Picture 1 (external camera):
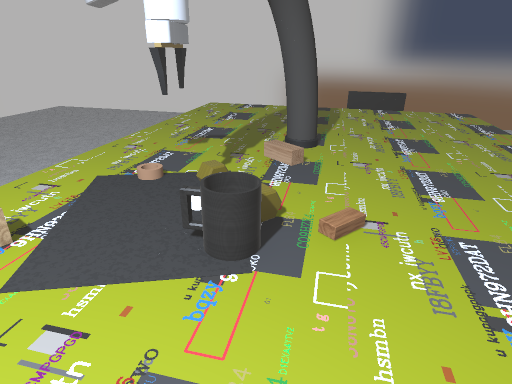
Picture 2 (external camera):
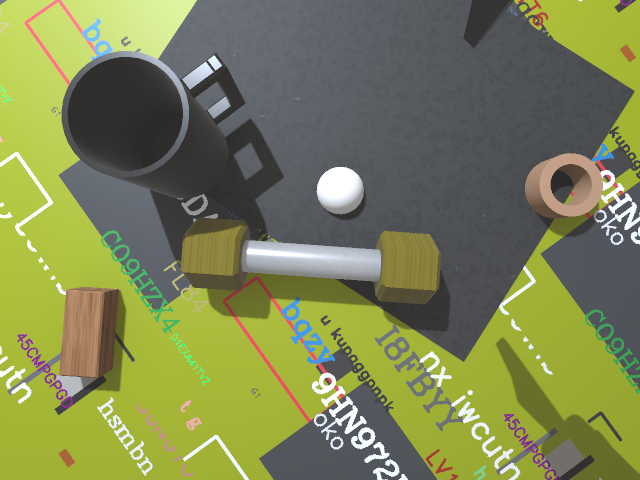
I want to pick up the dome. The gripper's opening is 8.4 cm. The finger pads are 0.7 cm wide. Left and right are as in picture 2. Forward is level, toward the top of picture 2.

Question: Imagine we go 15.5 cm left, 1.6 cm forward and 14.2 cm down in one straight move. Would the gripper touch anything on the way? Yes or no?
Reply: Yes
